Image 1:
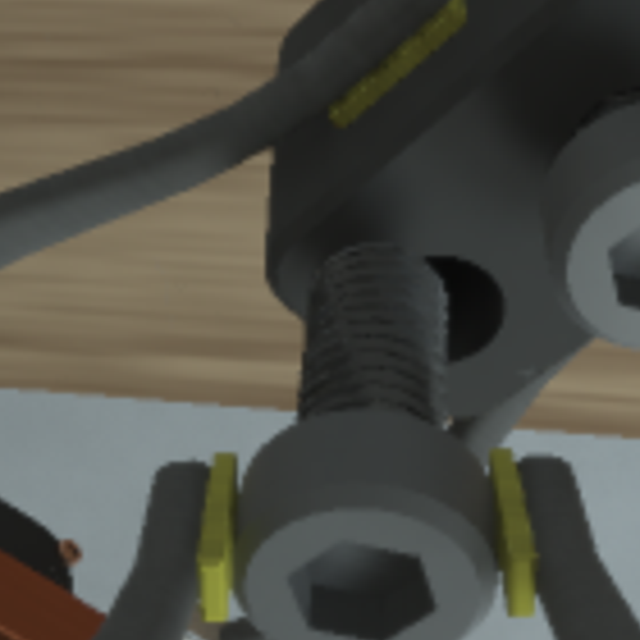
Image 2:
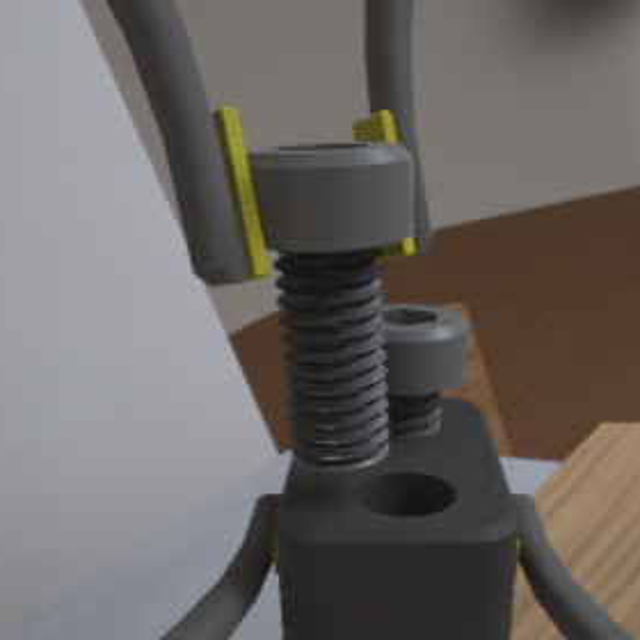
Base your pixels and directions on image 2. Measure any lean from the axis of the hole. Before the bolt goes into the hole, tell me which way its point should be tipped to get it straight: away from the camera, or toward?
Toward

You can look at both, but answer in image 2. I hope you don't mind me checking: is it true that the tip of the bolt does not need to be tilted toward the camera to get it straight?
No

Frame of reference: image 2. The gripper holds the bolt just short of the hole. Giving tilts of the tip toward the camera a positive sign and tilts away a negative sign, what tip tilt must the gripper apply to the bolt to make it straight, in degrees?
+2°

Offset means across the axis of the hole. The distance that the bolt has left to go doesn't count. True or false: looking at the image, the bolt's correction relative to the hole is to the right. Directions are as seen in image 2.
True

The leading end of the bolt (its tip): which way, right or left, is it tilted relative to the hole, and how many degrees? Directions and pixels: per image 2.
Right, 2°

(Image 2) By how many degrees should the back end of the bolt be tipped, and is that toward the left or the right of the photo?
2°, toward the right.
